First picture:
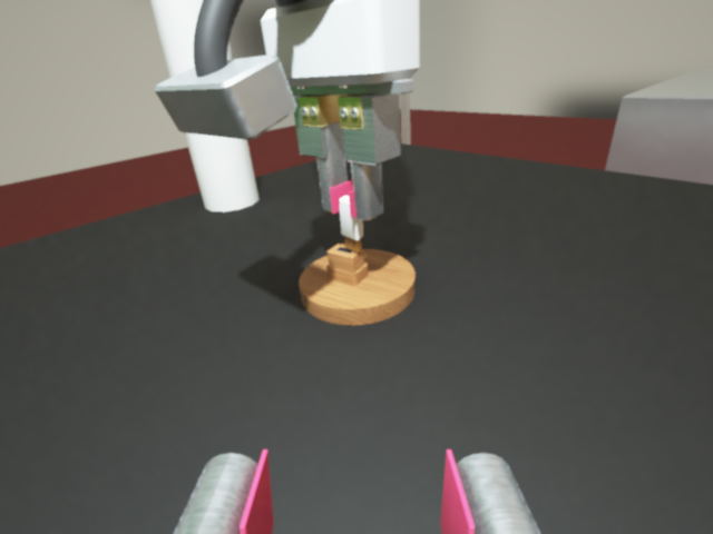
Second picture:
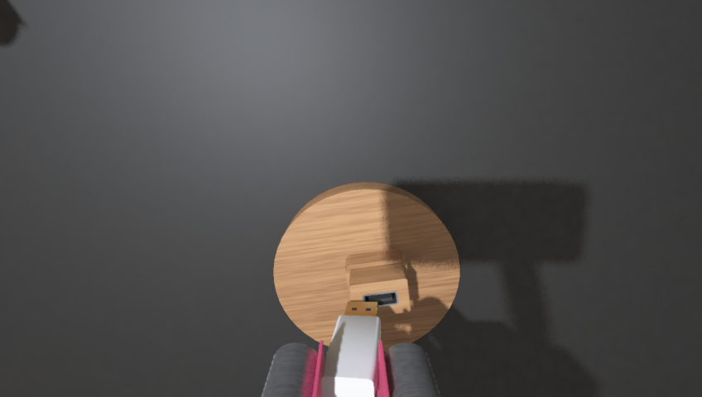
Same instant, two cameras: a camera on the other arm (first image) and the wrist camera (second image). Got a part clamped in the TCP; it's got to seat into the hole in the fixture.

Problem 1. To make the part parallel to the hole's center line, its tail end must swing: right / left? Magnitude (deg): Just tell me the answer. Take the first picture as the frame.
Left, 1.2°
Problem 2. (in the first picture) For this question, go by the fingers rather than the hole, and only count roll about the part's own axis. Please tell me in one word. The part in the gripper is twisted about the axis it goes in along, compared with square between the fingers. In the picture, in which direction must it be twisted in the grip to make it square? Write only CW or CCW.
CW
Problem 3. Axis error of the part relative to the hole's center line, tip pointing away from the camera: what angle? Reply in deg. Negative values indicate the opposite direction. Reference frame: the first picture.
9.8
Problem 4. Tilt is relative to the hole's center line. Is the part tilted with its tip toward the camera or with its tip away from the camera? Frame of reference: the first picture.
It's tilted 9.8° with its tip away from the camera.
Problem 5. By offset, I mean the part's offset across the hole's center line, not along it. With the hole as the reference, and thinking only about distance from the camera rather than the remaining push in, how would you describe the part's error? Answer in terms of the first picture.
Closer to the camera than the target
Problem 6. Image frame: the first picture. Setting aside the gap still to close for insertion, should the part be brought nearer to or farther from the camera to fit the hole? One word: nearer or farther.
farther
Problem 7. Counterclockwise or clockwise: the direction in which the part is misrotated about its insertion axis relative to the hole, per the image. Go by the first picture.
clockwise
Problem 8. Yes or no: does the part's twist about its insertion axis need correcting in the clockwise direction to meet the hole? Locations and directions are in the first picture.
No
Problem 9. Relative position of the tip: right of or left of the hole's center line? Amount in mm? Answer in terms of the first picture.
Right, 6 mm
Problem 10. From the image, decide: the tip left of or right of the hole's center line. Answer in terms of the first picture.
Right
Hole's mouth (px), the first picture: (345, 250)
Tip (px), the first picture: (353, 248)
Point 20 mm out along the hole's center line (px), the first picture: (342, 225)
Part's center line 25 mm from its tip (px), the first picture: (351, 219)
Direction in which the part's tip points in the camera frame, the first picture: [0.05, 0.78, 0.62]
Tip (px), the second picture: (363, 306)
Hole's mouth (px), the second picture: (380, 299)
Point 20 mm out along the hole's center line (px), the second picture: (385, 336)
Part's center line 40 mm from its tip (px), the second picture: (347, 389)
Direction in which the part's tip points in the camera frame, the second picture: [0.14, -0.19, 0.97]
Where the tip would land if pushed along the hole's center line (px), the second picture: (362, 302)
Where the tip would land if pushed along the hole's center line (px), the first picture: (353, 251)
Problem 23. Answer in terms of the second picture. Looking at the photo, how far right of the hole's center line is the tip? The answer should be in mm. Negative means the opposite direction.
-7
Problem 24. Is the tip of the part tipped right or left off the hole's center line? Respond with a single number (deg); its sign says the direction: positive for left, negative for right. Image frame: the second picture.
-7.2
